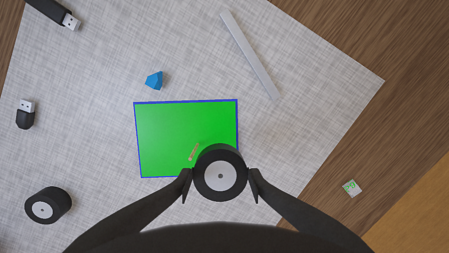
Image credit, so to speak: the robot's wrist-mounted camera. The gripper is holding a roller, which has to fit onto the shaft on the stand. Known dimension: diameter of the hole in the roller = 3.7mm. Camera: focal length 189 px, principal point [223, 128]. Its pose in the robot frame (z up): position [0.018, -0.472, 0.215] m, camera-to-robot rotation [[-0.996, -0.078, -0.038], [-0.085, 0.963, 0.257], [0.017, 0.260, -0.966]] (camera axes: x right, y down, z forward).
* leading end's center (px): [220, 166]
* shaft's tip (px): [190, 159]
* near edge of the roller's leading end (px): [226, 143]
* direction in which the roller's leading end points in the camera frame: [-0.04, -0.16, 0.99]
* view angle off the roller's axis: 20 degrees
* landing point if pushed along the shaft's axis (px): [220, 164]
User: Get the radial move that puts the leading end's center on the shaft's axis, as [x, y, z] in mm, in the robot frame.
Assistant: [26.3, -2.4, -0.6]
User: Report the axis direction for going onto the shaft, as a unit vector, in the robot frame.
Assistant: [-0.01, 0.11, -0.99]
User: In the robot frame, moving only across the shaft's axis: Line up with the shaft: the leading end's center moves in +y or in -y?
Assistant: -y
